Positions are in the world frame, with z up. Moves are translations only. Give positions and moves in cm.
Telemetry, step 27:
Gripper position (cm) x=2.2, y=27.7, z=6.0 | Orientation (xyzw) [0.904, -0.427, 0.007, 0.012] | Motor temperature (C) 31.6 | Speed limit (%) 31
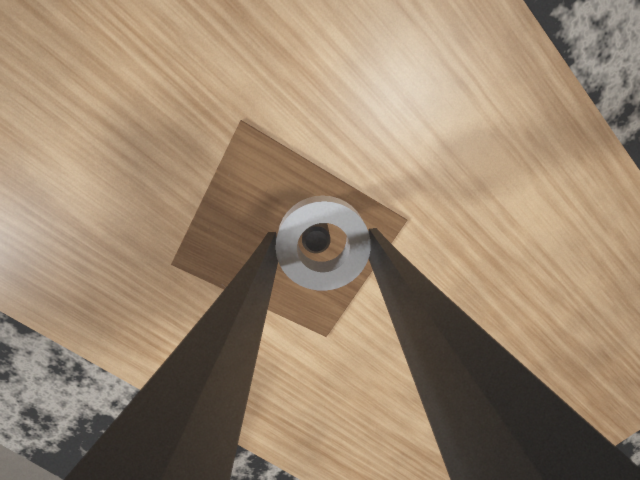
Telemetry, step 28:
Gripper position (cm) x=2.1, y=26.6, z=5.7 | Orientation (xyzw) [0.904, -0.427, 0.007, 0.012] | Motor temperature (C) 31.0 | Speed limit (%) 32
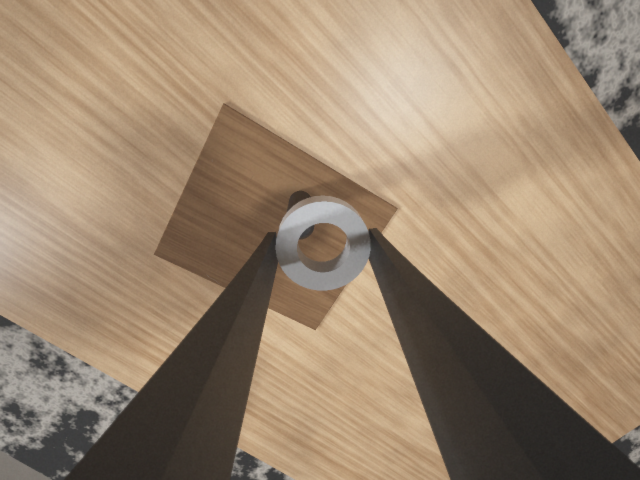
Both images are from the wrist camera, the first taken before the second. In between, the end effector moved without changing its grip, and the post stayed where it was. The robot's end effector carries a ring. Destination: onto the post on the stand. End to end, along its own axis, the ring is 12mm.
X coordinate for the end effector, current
2.1 cm
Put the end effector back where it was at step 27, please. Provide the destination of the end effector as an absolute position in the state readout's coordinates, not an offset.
x=2.2, y=27.7, z=6.0
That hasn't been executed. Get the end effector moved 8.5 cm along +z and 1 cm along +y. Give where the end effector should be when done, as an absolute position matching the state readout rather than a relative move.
x=2.1, y=27.6, z=14.2
